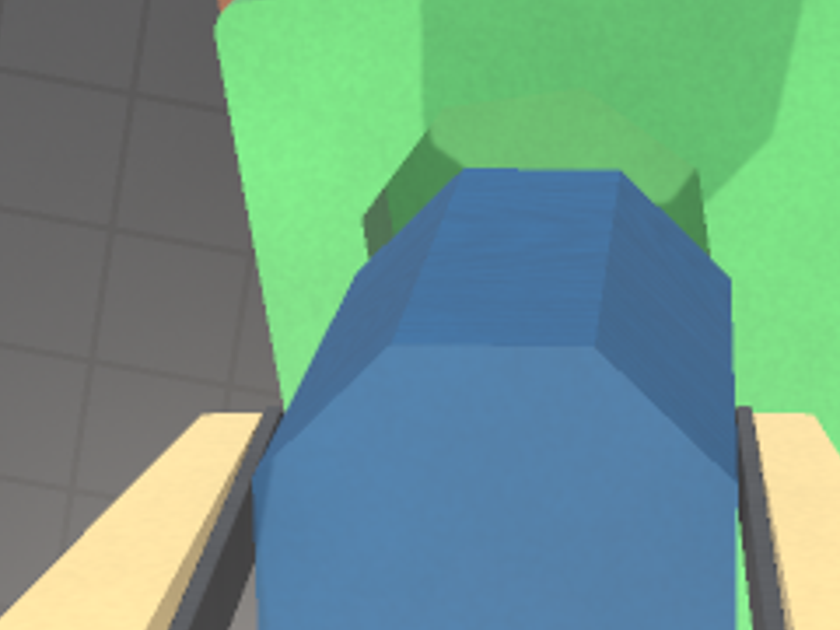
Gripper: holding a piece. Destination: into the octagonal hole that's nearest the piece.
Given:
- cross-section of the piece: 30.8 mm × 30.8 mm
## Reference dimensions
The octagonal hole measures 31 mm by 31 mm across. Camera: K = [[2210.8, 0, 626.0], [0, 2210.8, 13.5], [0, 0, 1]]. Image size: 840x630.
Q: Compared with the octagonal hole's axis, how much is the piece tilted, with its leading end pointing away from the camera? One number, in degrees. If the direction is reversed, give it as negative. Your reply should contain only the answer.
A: -1
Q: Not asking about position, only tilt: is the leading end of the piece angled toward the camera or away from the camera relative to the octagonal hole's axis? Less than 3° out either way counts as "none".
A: none
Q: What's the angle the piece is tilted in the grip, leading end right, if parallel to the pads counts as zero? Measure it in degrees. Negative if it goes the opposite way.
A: 2
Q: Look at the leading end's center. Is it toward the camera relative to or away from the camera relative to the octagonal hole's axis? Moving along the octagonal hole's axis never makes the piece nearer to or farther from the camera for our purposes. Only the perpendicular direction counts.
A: Away
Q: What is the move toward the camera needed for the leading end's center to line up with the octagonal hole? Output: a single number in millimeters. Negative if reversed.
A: 1
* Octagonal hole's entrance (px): [540, 261]
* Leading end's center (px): [543, 349]
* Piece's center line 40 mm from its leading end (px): [498, 561]
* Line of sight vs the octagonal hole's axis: 17°
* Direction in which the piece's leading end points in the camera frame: [0.04, -0.19, 0.98]
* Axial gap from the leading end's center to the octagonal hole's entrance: 21 mm
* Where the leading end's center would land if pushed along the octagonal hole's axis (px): [551, 272]
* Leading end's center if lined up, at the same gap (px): [530, 337]
